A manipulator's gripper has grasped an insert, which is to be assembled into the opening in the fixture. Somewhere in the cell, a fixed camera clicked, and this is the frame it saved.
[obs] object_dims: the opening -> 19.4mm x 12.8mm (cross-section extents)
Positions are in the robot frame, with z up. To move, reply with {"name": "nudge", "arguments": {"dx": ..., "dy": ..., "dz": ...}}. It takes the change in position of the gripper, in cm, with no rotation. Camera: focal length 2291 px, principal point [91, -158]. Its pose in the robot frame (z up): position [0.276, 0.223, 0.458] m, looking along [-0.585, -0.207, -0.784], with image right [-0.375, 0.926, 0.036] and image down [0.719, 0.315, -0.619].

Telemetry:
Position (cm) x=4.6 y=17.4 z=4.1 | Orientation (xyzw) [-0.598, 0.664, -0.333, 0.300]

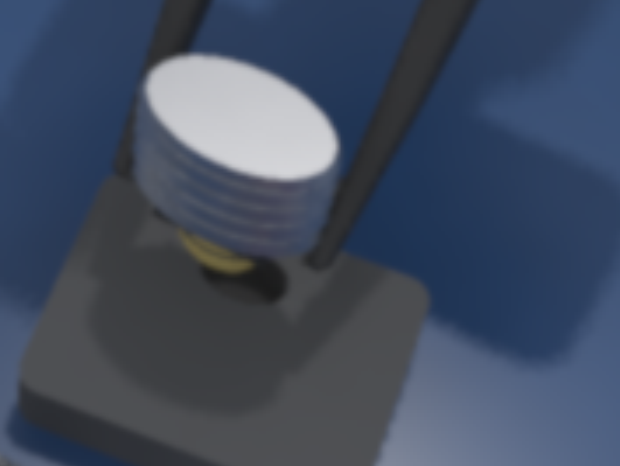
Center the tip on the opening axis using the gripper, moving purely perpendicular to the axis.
{"name": "nudge", "arguments": {"dx": 0.0, "dy": 0.6, "dz": 0.0}}
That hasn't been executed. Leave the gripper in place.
{"name": "nudge", "arguments": {"dx": 0.0, "dy": 0.0, "dz": 0.0}}
